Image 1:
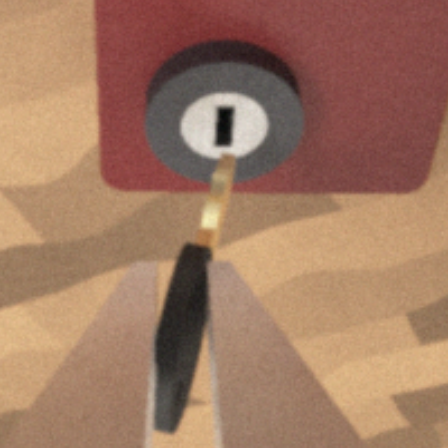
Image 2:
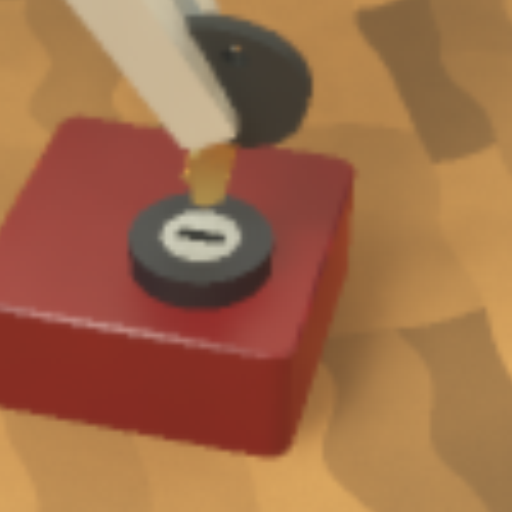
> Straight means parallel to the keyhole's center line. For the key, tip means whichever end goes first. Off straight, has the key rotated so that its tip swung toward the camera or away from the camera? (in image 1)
Toward the camera
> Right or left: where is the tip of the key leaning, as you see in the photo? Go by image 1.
right
